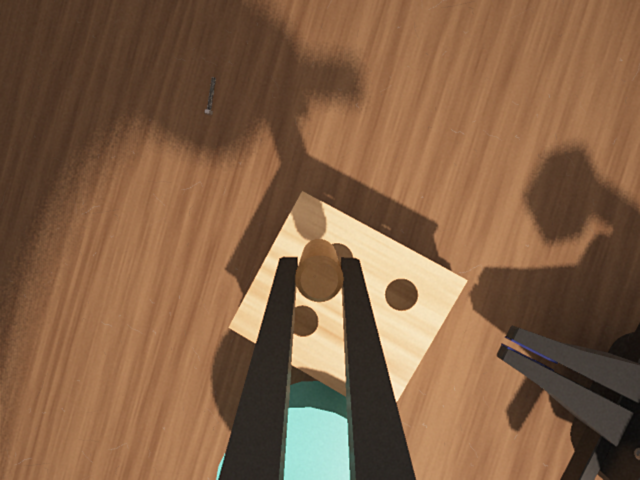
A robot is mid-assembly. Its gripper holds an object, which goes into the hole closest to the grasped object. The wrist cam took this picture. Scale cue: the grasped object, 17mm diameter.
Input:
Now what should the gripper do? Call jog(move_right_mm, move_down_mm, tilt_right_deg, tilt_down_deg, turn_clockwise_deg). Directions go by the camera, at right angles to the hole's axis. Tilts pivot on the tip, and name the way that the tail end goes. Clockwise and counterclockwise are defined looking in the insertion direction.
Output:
jog(8.6, 2.9, -5, -6, 0)
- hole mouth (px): (337, 259)
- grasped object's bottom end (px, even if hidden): (319, 255)
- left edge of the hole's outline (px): (321, 259)
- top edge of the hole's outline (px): (337, 242)
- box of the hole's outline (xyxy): [321, 243, 353, 275]
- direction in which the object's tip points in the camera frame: [0.02, -0.12, 0.99]
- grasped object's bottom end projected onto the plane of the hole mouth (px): (321, 253)
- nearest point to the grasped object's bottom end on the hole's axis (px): (336, 261)
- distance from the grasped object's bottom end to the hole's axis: 9.1 mm
